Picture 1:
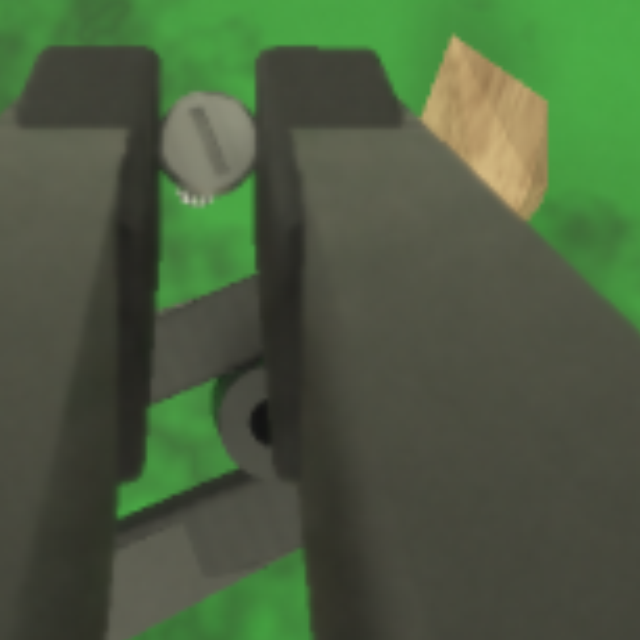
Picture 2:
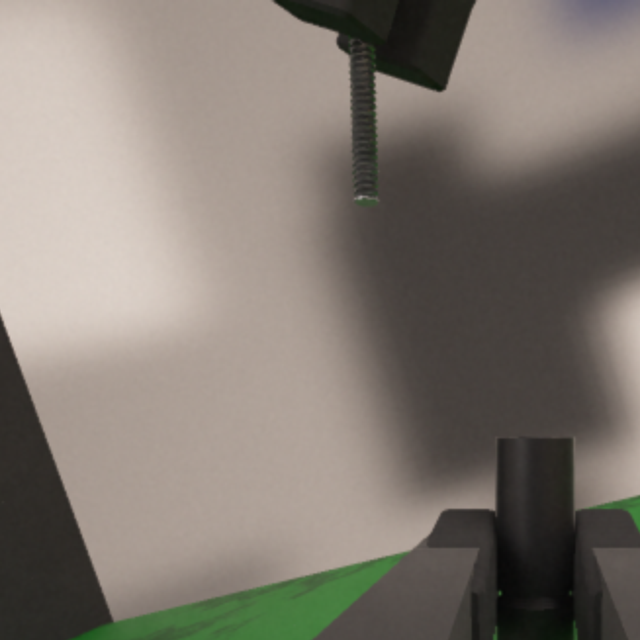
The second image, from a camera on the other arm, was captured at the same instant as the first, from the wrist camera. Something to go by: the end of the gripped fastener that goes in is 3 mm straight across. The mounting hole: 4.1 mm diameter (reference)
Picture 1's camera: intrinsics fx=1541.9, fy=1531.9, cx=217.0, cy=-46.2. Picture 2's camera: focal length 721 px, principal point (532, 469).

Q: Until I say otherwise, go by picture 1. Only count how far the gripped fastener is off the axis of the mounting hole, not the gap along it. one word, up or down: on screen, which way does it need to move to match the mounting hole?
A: down

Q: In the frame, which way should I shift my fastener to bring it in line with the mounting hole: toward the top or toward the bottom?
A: bottom

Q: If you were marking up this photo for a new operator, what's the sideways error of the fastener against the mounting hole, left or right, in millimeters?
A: Left, 7.1 mm

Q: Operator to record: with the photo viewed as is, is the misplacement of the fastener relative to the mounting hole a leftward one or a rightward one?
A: Leftward

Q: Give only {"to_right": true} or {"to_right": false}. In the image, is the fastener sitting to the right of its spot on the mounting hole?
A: {"to_right": false}
